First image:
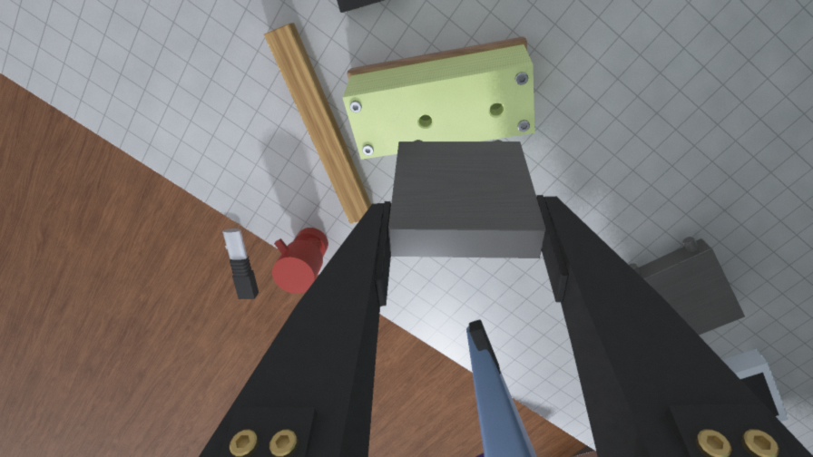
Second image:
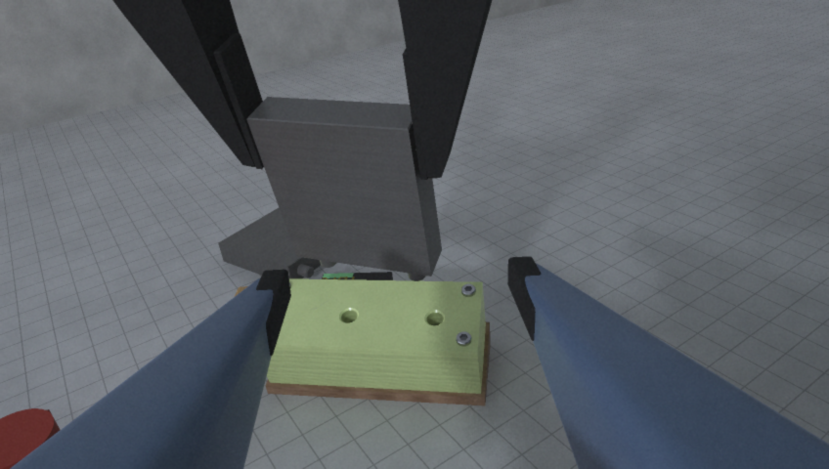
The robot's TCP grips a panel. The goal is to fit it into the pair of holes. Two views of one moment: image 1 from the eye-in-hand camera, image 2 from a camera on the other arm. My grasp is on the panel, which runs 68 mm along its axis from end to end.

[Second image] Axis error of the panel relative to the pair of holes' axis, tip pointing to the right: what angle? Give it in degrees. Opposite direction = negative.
0
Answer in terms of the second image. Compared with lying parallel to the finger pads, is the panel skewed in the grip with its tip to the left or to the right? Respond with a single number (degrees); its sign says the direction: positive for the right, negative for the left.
0
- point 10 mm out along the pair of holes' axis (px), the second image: (387, 300)
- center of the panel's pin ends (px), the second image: (372, 269)
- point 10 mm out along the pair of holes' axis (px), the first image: (461, 125)
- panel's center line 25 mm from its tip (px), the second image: (359, 219)
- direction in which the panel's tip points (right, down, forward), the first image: [0.05, -0.64, 0.77]
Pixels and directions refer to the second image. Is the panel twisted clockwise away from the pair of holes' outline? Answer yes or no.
Yes
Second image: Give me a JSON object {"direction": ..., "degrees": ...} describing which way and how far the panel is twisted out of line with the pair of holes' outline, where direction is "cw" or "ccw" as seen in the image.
{"direction": "cw", "degrees": 10}
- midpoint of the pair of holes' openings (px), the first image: (460, 115)
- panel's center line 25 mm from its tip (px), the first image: (459, 175)
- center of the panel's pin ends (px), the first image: (457, 145)
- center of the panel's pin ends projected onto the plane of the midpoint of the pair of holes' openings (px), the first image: (455, 117)
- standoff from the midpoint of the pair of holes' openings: 28.5 mm
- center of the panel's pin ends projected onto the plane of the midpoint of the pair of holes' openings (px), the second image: (384, 317)
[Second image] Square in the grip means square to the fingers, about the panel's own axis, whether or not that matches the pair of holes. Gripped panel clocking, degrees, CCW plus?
-3°
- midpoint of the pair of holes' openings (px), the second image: (391, 316)
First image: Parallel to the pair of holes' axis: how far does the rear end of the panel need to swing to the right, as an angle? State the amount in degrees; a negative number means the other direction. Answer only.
0
